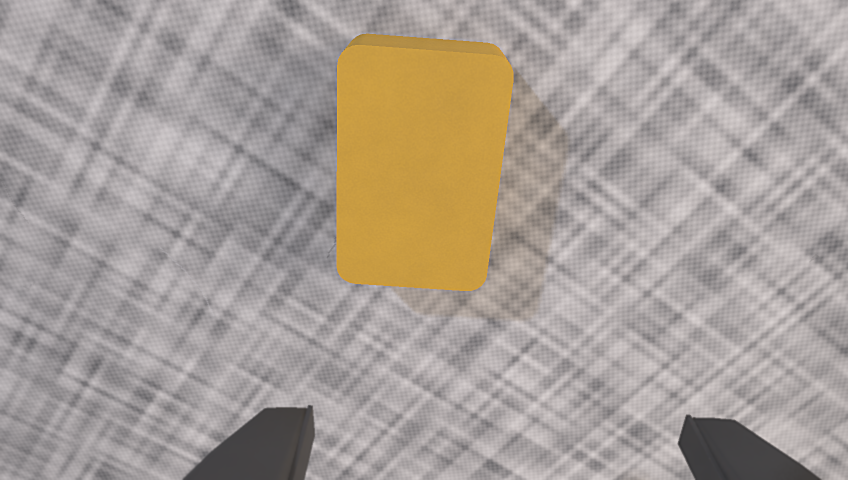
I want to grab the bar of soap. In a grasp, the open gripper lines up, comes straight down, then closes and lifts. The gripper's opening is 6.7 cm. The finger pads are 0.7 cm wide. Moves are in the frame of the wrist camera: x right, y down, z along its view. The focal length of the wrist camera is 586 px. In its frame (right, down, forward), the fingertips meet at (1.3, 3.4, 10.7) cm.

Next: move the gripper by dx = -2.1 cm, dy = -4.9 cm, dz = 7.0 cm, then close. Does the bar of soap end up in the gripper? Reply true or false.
false
